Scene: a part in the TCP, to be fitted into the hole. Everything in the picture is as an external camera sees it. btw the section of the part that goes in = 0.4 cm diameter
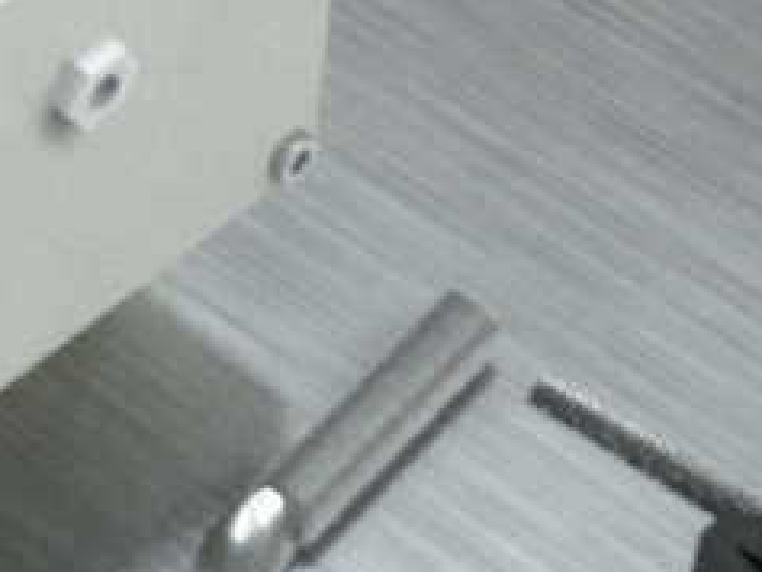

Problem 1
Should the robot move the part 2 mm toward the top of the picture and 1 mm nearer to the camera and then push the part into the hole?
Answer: Not yet. That move goes the wrong way. Swing the part's back end 5° toward the bottom of the picture, pivoting on its tip. Move the part 2 mm toward the bottom of the picture and 1 mm nearer to the camera. Then push it straight in.
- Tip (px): (536, 386)
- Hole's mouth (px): (104, 92)
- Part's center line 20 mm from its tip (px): (705, 489)
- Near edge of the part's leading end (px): (530, 382)
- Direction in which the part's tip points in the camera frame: [-0.73, -0.47, 0.50]
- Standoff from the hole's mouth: 57 mm
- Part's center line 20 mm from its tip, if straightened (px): (694, 502)
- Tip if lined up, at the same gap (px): (520, 398)
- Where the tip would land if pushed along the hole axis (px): (119, 81)
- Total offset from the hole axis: 2 mm
